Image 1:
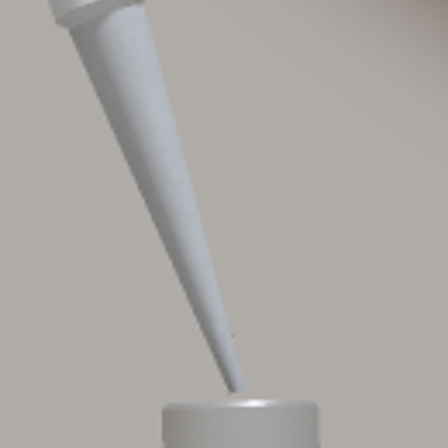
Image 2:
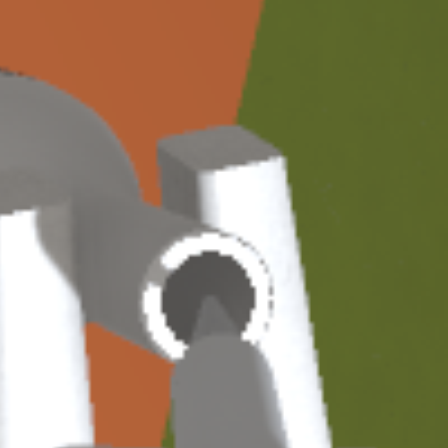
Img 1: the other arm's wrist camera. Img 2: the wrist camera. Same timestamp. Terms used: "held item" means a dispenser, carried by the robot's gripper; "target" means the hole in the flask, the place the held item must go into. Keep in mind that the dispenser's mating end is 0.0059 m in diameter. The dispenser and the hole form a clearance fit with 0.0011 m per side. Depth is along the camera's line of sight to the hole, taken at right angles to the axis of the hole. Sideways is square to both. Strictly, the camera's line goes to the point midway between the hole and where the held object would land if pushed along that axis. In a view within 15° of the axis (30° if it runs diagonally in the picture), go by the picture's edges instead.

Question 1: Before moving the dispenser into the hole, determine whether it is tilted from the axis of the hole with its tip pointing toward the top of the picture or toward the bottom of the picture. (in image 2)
Up
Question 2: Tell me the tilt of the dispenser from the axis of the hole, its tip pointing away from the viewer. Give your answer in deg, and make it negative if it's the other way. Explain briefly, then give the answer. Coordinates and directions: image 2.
Tip at (210, 303)
30 mm back along its center line: (222, 385)
If it were straight, that would be at (345, 362)
The difference has a component of 97.7 px toward the viewer
At about 13.15 px/mm, that's 97.7 / 13.15 = 7.4 mm
Its rear end leans asin(7.4 / 30) = 14° that way, so its tip points away from the viewer
=> 14
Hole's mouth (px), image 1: (239, 401)
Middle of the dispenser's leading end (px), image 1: (237, 391)
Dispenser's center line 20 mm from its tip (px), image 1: (146, 133)
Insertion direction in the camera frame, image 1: [0.04, 0.99, -0.16]
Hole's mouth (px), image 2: (208, 301)
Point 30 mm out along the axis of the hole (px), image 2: (343, 360)
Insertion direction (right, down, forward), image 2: [-0.31, 0.03, 0.95]
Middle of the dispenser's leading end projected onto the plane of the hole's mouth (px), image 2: (207, 301)
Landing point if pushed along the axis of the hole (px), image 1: (238, 401)
